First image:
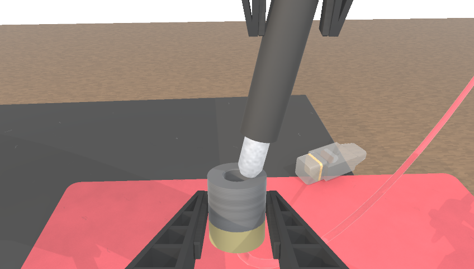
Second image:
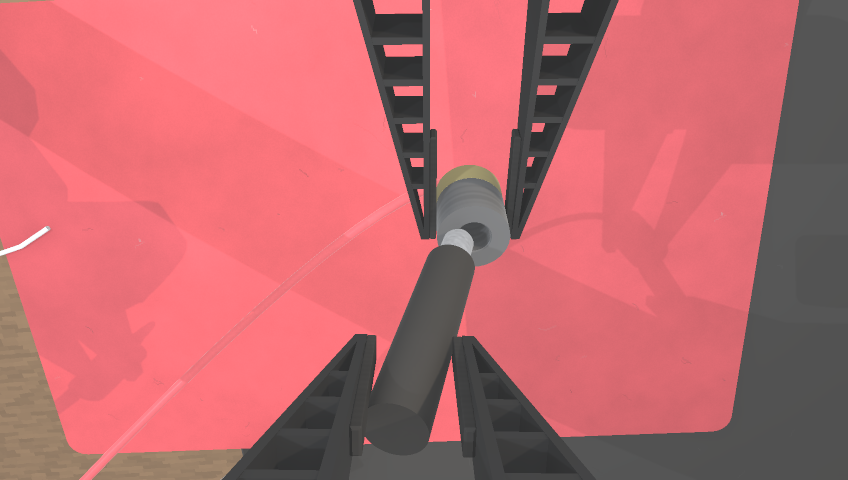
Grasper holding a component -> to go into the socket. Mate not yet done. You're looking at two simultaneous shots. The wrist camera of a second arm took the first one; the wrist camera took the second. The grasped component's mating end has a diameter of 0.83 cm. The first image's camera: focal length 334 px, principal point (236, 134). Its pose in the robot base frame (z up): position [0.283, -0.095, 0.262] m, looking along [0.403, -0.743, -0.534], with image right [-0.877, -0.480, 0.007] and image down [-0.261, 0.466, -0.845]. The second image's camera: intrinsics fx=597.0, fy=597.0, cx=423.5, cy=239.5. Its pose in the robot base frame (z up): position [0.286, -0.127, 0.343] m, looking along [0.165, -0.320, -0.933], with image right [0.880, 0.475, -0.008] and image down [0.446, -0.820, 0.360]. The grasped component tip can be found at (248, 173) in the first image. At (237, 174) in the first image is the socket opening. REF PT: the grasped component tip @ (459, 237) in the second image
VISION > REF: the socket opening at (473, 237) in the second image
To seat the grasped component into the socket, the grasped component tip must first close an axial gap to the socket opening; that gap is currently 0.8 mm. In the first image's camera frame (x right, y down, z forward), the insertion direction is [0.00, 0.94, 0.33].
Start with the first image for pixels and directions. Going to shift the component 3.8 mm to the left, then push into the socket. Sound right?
No. Tilt the component's tail end 13° to the left and 4° further from the camera, pivoting on its tip. Then make that move, and guide it straight in.
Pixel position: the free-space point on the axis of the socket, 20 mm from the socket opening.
(237, 117)
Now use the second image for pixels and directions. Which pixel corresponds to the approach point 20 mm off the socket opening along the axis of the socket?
(479, 282)
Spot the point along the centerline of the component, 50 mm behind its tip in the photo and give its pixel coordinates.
(419, 357)
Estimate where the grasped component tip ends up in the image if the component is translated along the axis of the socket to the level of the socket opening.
(459, 236)
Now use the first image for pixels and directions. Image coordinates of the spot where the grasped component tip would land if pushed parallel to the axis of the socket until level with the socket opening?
(248, 175)
